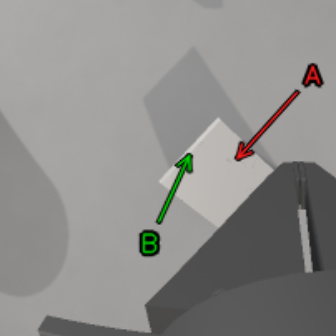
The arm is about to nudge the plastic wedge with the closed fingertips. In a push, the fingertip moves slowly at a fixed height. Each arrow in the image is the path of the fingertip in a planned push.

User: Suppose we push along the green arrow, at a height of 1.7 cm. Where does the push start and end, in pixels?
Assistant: From (158, 221) to (189, 156)

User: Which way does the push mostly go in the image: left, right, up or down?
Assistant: up

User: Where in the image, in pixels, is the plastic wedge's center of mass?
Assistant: (219, 175)

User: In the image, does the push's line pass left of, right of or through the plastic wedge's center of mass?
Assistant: Left of it

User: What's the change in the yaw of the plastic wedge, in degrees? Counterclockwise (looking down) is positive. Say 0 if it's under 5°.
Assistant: -34
